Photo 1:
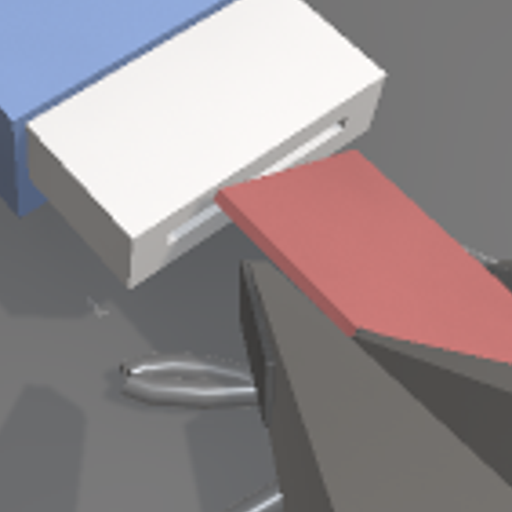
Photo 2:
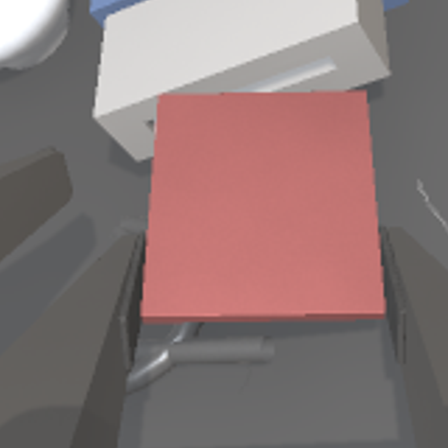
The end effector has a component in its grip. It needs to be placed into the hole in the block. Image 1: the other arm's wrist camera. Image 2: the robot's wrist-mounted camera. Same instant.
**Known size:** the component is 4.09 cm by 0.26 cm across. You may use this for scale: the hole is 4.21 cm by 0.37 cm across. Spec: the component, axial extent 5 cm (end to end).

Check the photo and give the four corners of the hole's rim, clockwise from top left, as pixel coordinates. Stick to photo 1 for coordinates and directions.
[169, 233], [347, 116], [343, 129], [168, 245]
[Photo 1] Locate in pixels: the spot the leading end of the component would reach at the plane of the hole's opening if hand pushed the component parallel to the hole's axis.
[281, 166]
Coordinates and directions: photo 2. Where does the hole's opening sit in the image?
[237, 96]
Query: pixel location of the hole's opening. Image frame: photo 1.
[260, 178]
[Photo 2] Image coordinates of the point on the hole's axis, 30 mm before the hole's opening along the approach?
[235, 218]
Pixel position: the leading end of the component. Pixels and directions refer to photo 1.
[288, 172]
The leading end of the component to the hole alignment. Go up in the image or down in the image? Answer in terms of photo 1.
Down
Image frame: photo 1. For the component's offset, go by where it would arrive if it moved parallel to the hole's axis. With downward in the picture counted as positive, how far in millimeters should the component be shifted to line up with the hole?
+4 mm
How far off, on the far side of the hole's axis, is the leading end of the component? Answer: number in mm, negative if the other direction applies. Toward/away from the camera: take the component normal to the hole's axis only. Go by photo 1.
3
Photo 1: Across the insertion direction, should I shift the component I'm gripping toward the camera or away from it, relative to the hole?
I should shift it toward the camera.
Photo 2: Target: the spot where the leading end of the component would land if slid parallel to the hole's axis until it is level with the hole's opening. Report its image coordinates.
[262, 89]
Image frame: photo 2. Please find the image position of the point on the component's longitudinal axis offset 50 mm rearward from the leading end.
[263, 317]
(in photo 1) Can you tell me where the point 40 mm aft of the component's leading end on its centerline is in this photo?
[451, 329]
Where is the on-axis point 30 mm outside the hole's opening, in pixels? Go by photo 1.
[379, 295]
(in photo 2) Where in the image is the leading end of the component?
[262, 96]
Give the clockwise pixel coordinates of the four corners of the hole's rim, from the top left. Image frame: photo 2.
[143, 122], [329, 56], [337, 68], [153, 132]
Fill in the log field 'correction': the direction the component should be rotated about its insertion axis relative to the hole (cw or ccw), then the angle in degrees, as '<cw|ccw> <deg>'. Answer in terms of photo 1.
ccw 26
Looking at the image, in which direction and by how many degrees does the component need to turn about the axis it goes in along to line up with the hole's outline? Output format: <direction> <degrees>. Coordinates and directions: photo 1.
counterclockwise 26
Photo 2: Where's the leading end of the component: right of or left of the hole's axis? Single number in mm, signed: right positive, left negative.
5
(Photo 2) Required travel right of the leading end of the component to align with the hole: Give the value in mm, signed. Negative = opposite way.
-5
